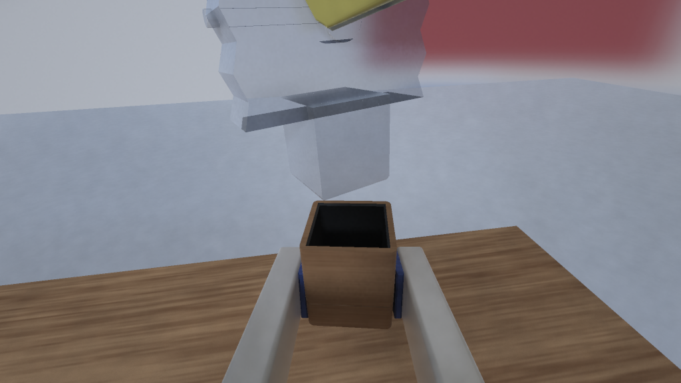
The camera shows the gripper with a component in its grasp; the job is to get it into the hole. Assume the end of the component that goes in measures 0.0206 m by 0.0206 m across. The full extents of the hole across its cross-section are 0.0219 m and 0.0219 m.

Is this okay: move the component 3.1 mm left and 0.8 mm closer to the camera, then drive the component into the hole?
Not yet. That move goes the wrong way. Turn the component 36 degrees clockwise, as seen from its rear end. Move the component 3.1 mm right and 0.8 mm closer to the camera. Then push it straight in.
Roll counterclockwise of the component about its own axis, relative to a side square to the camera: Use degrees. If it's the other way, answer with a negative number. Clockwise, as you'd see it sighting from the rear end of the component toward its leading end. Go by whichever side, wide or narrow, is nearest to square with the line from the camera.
29
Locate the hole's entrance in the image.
[349, 222]
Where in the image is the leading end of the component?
[337, 177]
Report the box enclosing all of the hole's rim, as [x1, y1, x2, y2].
[308, 203, 387, 246]
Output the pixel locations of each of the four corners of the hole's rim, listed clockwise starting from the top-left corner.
[319, 203], [383, 204], [387, 246], [308, 244]
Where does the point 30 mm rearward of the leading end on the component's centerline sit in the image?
[329, 63]
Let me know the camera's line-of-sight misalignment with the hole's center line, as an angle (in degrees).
55 degrees
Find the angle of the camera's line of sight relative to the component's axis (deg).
66 degrees
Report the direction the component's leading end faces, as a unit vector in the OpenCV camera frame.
[0.07, 0.89, 0.44]
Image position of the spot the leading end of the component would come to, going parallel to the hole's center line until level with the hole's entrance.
[339, 221]
